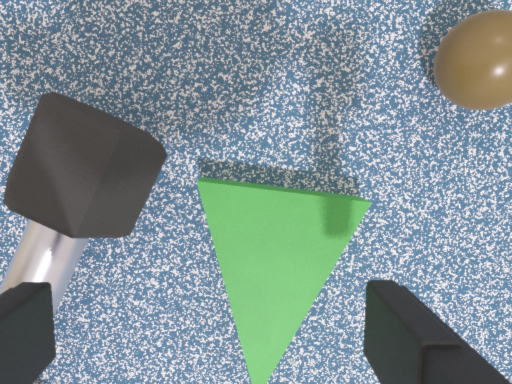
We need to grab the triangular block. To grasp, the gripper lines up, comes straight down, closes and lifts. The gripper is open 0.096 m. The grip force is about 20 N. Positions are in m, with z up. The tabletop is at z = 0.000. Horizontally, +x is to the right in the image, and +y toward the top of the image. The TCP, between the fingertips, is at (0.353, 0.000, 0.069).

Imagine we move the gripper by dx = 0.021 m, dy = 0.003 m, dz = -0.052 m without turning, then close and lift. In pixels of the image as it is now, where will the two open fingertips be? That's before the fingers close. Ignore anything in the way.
(160, 257) and (375, 257)

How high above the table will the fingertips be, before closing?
0.017 m

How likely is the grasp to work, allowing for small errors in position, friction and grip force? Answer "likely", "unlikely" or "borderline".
borderline
